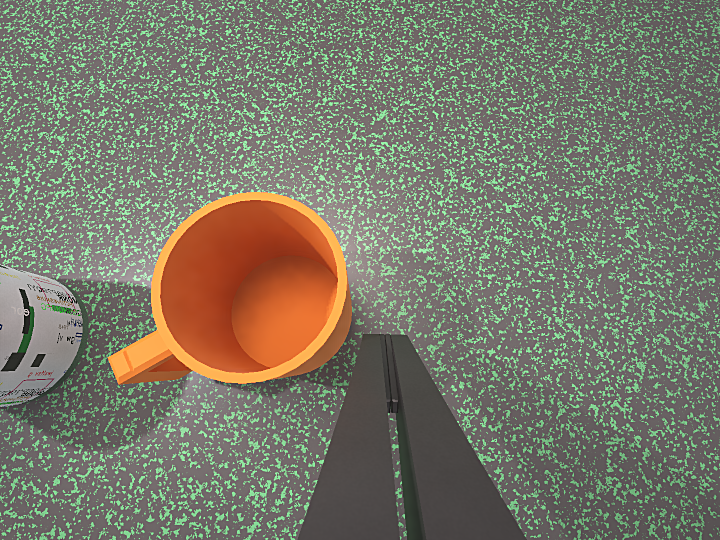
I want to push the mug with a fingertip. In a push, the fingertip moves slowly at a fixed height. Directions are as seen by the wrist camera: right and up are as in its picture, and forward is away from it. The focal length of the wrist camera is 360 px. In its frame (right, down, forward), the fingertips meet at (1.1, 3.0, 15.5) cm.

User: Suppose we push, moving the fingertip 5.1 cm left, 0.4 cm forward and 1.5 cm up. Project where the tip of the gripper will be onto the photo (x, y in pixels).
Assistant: (268, 304)

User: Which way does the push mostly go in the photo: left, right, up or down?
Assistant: left

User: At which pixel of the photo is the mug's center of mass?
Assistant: (266, 307)

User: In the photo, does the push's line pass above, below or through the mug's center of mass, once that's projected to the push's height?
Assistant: Through it

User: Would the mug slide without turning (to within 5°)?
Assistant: Yes

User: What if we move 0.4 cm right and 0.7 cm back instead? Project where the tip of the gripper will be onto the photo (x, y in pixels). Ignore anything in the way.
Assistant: (395, 342)

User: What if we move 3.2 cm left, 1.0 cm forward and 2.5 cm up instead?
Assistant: (314, 279)

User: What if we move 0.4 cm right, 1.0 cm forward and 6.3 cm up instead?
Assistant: (392, 197)

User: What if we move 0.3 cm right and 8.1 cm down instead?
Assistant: (391, 528)

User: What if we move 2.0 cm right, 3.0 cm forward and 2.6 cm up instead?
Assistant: (419, 276)

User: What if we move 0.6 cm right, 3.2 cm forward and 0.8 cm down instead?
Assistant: (391, 342)

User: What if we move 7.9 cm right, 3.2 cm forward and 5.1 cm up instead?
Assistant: (533, 229)

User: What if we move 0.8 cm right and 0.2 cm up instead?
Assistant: (403, 334)
